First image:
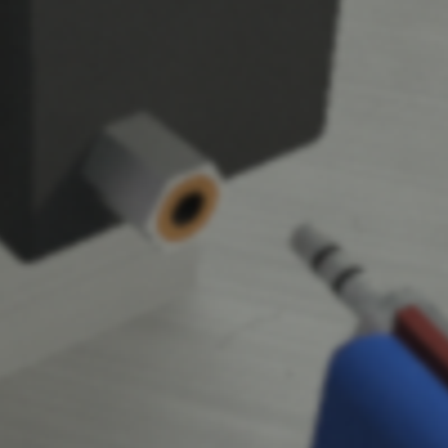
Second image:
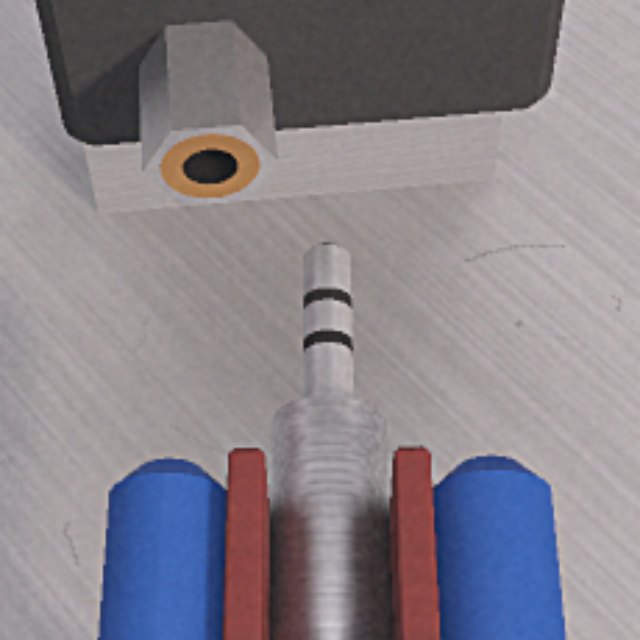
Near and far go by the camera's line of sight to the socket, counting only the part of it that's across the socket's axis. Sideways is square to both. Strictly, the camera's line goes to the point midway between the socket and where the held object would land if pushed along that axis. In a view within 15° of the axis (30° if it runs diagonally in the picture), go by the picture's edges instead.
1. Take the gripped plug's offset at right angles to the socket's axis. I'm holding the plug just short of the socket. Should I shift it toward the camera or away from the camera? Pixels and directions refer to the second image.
I should shift it toward the camera.
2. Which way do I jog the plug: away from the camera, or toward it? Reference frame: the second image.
toward
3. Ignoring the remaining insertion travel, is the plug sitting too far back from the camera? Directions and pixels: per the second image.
Yes.
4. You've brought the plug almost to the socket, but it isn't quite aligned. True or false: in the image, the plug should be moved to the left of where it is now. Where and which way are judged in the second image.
True
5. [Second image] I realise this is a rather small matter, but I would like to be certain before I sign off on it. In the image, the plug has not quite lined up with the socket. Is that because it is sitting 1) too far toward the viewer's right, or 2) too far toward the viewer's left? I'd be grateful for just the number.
1
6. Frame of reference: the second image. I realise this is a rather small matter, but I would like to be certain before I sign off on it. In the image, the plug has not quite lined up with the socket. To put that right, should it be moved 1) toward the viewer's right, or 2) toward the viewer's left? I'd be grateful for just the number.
2
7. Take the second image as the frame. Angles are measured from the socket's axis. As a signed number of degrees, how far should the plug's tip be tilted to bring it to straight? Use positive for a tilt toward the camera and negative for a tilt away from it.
-3.3°
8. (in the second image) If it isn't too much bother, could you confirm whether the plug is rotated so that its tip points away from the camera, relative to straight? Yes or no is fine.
No
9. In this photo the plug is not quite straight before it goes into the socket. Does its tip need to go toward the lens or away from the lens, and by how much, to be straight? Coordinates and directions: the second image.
Away from the lens, 3.3°
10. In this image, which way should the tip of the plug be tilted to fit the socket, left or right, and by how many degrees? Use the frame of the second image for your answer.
Left, 5.3 degrees
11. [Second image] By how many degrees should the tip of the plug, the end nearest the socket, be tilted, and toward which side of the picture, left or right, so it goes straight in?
5.3° to the left
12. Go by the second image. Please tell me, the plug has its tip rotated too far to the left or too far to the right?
Too far to the right.
